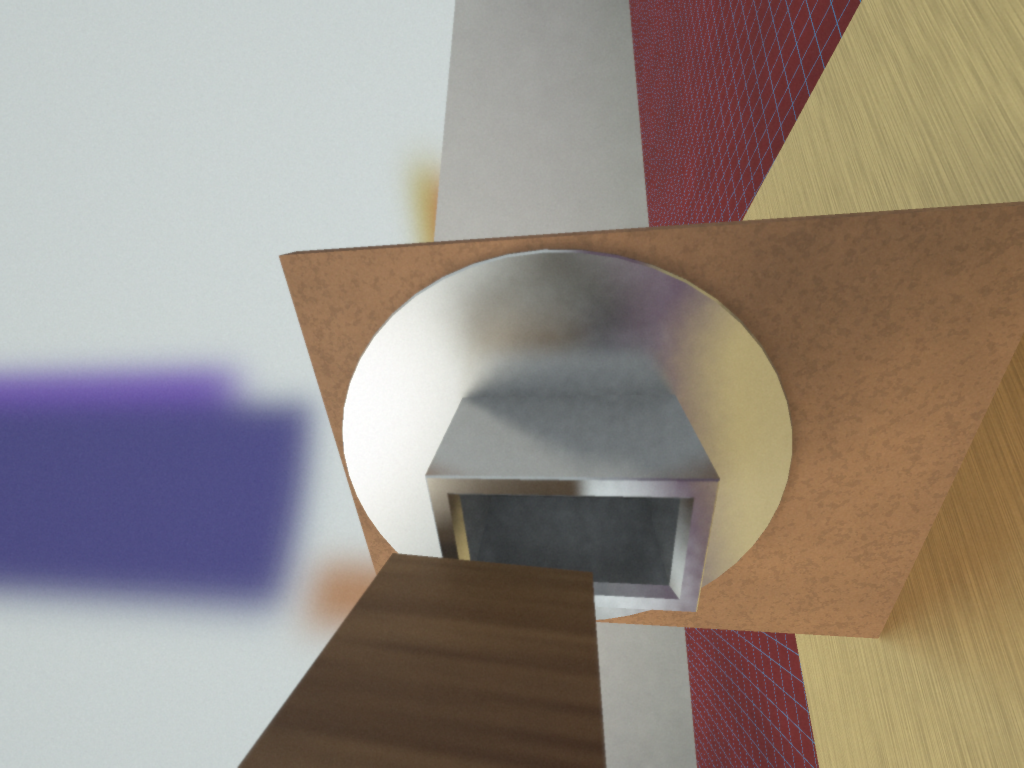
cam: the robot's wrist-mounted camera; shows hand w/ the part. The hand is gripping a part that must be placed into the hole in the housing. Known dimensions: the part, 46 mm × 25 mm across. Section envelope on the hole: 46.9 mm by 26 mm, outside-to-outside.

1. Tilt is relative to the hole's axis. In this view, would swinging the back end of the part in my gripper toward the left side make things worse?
Yes
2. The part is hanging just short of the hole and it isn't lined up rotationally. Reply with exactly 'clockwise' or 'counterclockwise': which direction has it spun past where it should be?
clockwise
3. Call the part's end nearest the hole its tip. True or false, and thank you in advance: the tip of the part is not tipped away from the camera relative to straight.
False
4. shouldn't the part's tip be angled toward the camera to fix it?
yes
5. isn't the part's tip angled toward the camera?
no
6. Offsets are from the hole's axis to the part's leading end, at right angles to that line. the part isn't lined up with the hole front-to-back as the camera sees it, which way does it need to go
forward, toward the camera
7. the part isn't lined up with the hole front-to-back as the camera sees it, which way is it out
back, away from the camera
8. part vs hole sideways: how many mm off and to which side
16.2 mm, left
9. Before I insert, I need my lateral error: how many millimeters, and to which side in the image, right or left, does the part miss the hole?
16.2 mm, left
